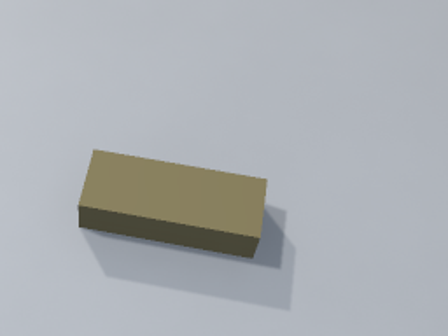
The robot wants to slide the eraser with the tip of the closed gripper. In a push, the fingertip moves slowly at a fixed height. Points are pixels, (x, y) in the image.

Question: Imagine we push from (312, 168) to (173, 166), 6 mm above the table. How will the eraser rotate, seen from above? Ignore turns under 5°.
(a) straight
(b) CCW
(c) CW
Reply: a
